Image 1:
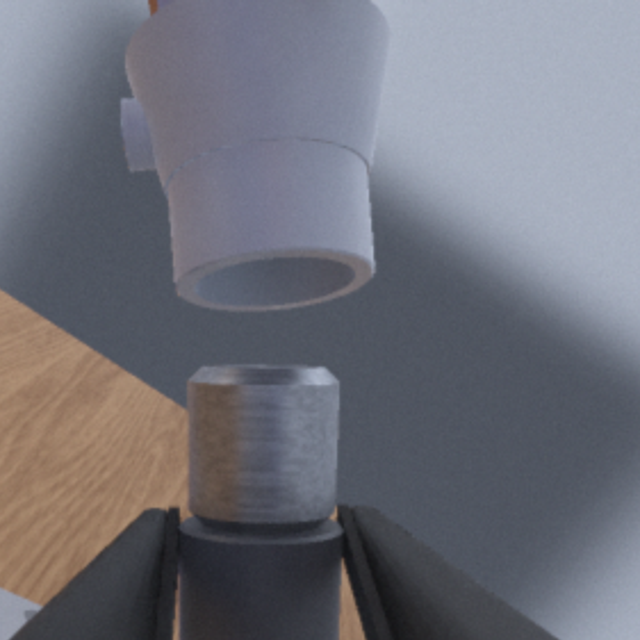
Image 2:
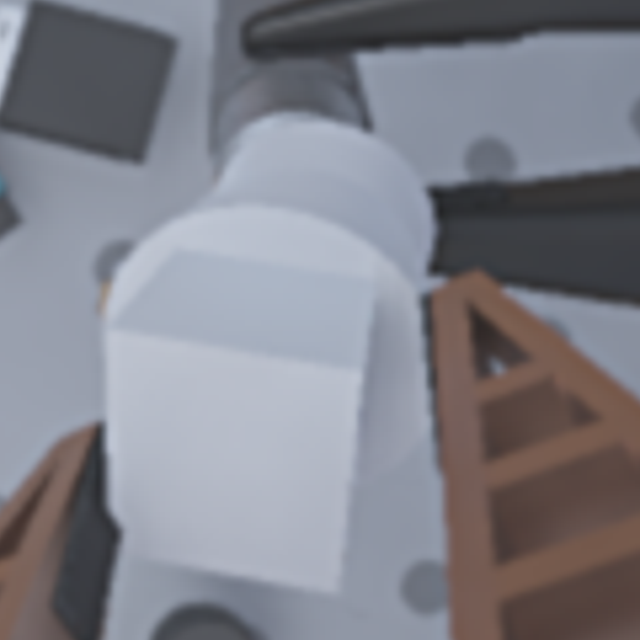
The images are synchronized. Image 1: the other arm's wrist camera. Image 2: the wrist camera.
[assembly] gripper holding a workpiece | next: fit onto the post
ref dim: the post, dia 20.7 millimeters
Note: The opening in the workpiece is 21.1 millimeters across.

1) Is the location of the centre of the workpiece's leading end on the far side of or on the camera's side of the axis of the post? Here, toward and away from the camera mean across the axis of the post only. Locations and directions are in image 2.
camera's side
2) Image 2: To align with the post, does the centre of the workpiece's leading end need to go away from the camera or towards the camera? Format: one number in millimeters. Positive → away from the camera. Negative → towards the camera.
0.7
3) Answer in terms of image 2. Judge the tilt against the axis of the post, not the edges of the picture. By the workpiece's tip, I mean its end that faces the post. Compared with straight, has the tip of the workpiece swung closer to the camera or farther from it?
closer
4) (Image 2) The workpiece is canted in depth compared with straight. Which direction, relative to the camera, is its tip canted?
Toward the camera
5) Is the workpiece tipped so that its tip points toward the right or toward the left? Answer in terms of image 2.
Its tip points toward the right.
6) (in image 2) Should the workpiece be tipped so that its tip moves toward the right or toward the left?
Its tip should move toward the left.
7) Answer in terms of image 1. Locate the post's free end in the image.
(264, 366)
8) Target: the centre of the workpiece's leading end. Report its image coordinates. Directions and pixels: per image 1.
(274, 283)
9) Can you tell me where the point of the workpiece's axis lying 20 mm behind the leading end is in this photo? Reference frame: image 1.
(262, 132)
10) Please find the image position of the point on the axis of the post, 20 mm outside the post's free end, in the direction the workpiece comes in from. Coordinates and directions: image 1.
(267, 212)
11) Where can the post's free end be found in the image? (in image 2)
(295, 195)
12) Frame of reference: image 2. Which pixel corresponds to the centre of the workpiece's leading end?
(323, 222)
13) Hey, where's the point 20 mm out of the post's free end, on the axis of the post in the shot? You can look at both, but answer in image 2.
(301, 263)
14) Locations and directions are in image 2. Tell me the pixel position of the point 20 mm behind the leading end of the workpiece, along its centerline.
(288, 310)
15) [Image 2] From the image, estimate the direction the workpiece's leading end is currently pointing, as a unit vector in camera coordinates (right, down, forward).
[0.17, -0.55, 0.82]
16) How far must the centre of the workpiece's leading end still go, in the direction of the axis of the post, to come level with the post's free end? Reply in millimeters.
10.7 mm
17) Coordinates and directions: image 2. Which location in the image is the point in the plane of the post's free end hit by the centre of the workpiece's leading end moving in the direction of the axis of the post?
(319, 188)
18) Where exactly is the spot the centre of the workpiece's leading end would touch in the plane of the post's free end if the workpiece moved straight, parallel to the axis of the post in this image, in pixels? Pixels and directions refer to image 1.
(272, 367)
